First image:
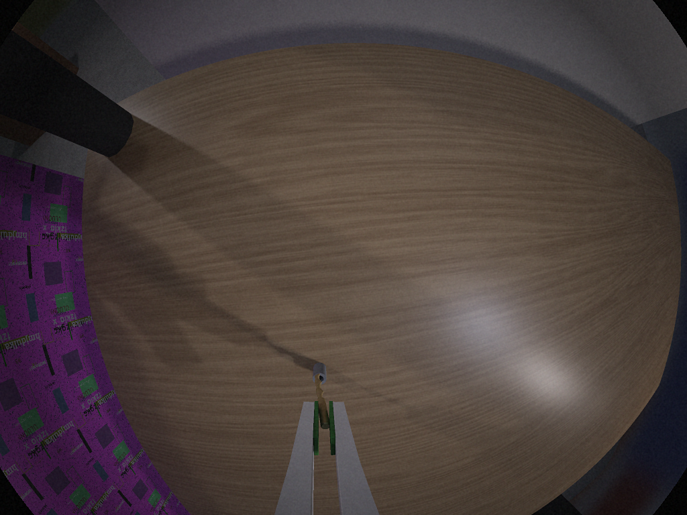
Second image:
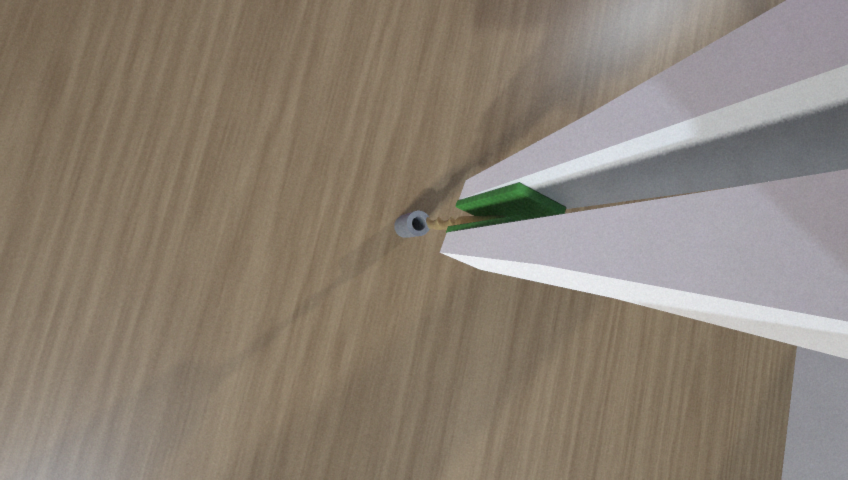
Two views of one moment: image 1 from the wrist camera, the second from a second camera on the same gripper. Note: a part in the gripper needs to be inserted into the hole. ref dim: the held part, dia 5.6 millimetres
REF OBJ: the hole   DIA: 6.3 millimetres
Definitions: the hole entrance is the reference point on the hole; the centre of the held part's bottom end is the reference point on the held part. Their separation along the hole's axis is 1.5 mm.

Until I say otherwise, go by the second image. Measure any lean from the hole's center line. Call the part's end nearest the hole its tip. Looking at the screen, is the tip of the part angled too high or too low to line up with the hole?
Too high

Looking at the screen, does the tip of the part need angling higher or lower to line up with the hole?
Lower

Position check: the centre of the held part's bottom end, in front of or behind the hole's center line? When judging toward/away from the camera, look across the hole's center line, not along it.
Behind

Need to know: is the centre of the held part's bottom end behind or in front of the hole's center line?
Behind

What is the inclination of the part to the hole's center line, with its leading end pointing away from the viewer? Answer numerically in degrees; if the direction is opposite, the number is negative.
3
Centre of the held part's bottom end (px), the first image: (317, 375)
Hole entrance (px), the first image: (319, 378)
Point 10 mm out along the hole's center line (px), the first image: (319, 385)
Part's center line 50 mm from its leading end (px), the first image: (323, 412)
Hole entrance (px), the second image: (418, 223)
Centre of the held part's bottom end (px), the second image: (429, 223)
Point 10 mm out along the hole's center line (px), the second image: (426, 221)
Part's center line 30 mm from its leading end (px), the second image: (455, 223)
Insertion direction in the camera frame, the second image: [-0.34, 0.02, 0.94]
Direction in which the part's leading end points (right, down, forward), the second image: [-0.30, -0.06, 0.95]
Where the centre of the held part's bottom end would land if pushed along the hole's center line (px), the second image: (427, 223)
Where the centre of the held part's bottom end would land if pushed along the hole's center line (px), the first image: (317, 374)
